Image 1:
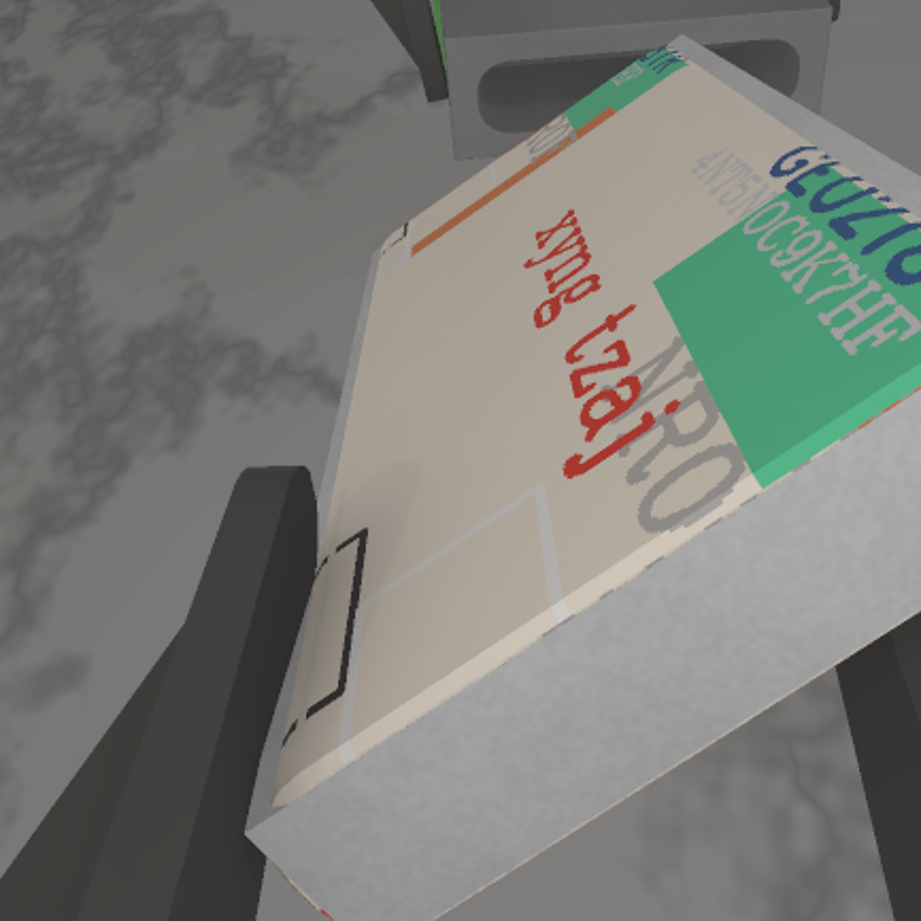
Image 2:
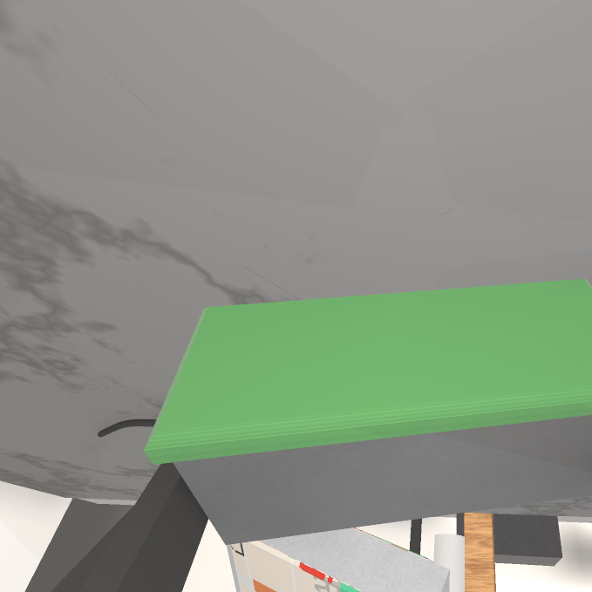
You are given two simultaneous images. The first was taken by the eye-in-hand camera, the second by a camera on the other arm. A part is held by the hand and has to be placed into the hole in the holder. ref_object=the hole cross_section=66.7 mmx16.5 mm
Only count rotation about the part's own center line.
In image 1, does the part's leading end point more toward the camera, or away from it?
Away

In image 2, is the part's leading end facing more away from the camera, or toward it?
Toward

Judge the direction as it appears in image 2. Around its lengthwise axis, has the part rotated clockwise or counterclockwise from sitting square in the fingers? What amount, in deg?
33° clockwise
